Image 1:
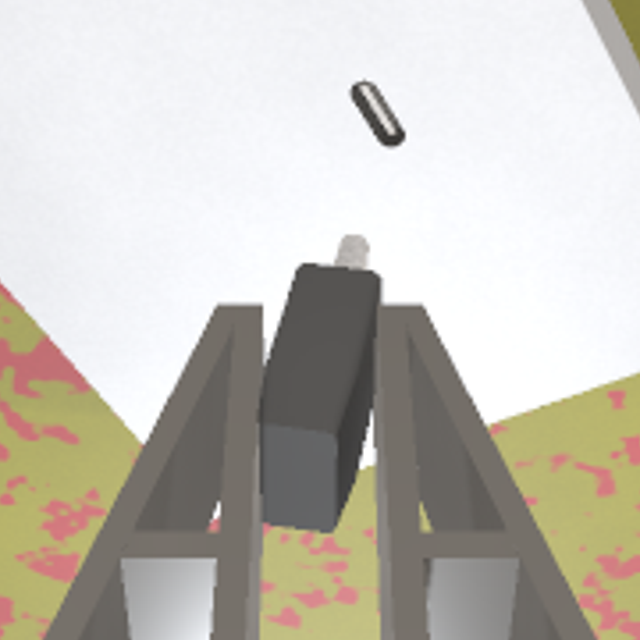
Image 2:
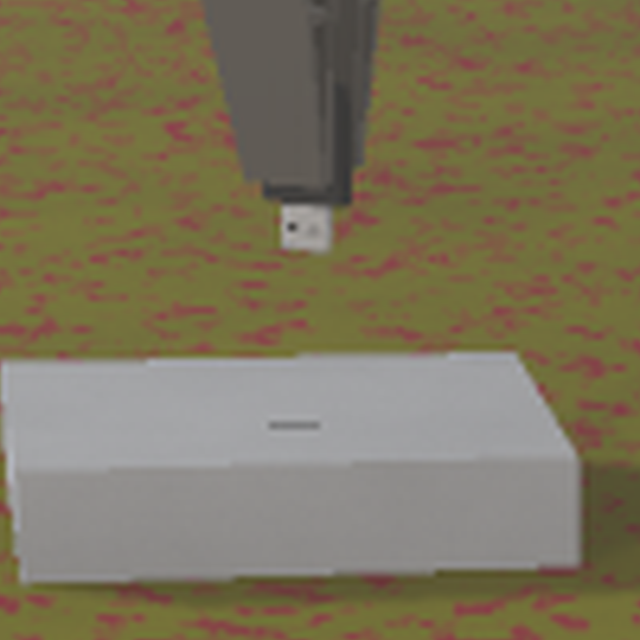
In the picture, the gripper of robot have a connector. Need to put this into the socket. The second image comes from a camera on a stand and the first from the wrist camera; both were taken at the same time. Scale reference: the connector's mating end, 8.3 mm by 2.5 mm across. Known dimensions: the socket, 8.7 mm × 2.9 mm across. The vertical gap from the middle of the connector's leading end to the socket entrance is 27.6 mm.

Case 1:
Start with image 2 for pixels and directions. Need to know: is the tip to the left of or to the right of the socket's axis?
Right
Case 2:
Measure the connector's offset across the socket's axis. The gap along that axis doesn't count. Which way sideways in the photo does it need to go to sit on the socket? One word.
left
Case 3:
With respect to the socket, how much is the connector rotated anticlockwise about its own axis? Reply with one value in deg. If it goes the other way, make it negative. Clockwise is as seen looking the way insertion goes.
-29
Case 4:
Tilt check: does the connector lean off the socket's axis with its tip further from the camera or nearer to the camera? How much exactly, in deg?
Nearer, 7°
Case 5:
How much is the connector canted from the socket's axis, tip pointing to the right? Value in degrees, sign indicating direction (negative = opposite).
-3
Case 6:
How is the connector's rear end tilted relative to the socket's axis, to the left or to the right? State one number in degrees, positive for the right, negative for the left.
3
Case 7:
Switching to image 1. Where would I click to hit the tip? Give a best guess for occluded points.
(354, 270)
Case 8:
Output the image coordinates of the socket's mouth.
(378, 114)
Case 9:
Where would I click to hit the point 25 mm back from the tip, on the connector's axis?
(296, 479)
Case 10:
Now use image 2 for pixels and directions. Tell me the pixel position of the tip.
(305, 250)
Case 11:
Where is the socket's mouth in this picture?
(294, 426)
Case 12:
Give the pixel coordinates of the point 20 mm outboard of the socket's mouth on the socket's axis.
(290, 299)
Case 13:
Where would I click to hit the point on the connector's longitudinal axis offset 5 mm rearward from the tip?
(306, 217)
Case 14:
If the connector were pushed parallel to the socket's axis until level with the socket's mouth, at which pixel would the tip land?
(311, 426)
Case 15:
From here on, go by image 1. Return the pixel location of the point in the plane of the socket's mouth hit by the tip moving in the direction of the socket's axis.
(363, 95)
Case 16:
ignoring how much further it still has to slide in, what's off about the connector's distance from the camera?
it's too close
